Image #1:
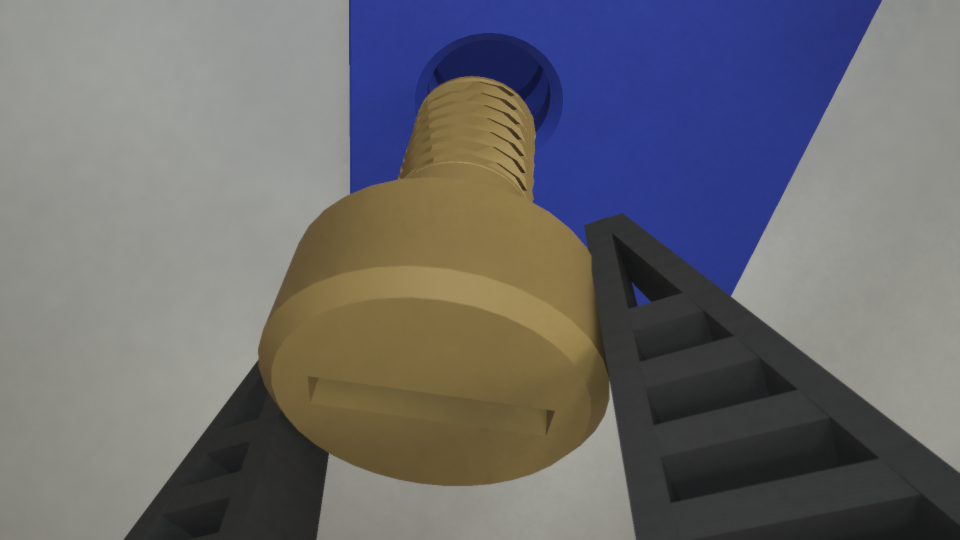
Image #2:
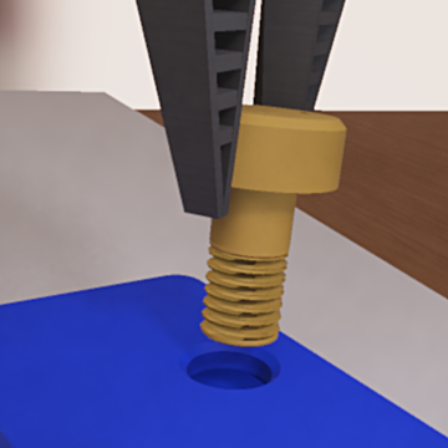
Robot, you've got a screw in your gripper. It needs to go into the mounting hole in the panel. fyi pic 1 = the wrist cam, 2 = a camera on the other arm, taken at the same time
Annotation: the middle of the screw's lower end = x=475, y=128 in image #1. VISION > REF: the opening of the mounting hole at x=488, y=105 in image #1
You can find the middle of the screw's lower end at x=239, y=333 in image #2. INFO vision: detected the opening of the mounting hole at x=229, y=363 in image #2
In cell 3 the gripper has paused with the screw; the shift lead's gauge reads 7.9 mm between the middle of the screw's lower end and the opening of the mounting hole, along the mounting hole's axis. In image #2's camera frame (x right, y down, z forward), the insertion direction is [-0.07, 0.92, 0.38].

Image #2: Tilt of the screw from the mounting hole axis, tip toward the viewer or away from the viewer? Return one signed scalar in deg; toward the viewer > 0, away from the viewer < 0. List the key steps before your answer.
Tip at x=239, y=333
50 mm back along its center line: x=262, y=129
If it were straight, that would be at x=256, y=131
The difference has a component of 3.7 px away from the viewer
At about 0.81 px/mm, that's 3.7 / 0.81 = 4.6 mm
Its rear end leans asin(4.6 / 50) = 5° that way, so its tip points toward the viewer
So: 5
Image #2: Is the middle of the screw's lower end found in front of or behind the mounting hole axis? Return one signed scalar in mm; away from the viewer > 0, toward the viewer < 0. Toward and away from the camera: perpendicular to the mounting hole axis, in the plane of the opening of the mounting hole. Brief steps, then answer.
Image #2: tip at x=239, y=333, mounting hole at x=229, y=363
Image #1: tip at x=475, y=128, mounting hole at x=488, y=105
Let g be the gap along the axis, d the offset away from image #2's camera, and s the offset to the right in image #2
s ≈ 1.7 mm
In image #2 it looks 7.6 mm out along the axis: 0.88 g + 0.47 d = 7.6
In image #1 it looks -2.3 mm across the axis (right is positive): -0.72 d - 0.7 s = -2.3
Solving: g = 7.8 mm, d = 1.5 mm
So: 1.5
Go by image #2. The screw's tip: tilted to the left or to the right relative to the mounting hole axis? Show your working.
Tip at x=239, y=333
50 mm back along its center line: x=262, y=129
If it were straight, that would be at x=256, y=131
The difference has a component of 6.2 px to the right
At about 4.43 px/mm, that's 6.2 / 4.43 = 1.4 mm
Its rear end leans asin(1.4 / 50) = 2° that way, so its tip points to the left
So: left
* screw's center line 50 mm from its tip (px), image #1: x=435, y=374
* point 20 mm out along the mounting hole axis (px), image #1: x=490, y=169
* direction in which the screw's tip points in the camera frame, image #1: [0.08, -0.70, 0.71]
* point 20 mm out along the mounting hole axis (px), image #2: x=235, y=290
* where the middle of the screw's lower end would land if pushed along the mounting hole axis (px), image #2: x=236, y=361
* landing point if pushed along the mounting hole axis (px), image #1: x=475, y=104
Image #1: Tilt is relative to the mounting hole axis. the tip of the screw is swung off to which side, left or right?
right
